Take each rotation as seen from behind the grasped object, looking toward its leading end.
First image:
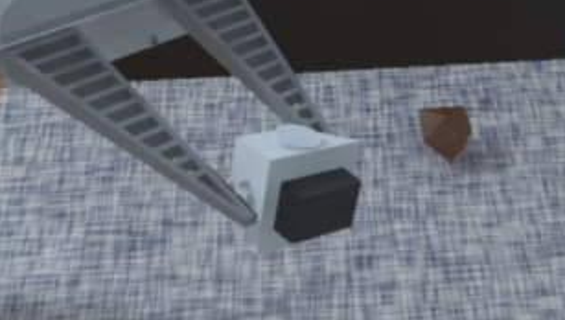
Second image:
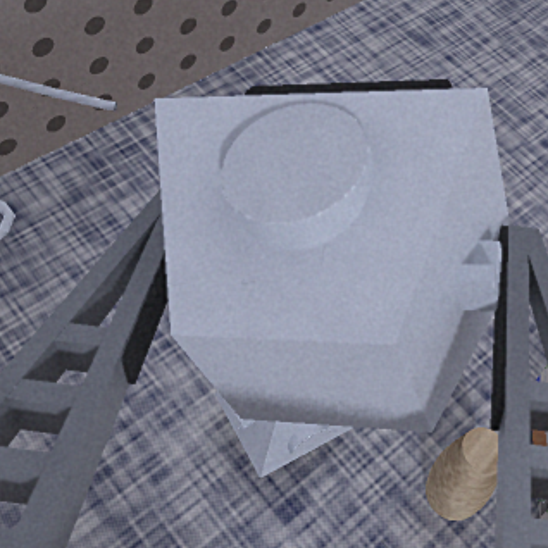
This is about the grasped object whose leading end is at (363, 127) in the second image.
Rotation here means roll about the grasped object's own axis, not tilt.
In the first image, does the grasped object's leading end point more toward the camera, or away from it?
toward

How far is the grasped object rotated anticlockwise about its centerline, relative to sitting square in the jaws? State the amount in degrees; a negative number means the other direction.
13
